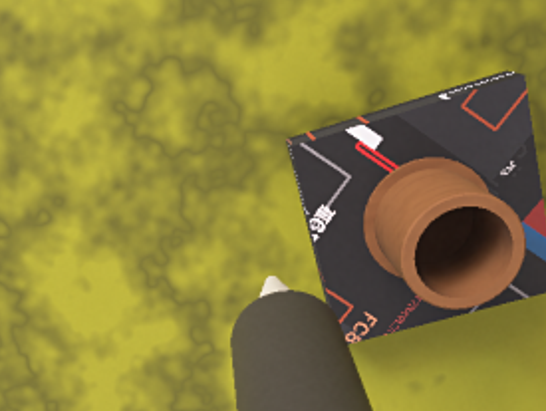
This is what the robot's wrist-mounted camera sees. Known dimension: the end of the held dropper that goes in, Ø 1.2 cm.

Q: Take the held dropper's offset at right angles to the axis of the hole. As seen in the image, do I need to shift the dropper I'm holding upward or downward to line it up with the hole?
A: upward

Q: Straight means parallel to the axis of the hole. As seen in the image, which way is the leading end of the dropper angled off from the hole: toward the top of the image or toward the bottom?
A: top

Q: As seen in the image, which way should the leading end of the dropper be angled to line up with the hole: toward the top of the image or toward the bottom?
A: bottom

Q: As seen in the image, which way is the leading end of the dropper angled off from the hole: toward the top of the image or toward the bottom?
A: top

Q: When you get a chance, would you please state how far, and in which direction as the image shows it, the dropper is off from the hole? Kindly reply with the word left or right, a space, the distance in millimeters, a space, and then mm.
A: left 36 mm

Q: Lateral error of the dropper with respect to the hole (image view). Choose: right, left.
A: Left

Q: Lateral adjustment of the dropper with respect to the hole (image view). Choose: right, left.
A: Right
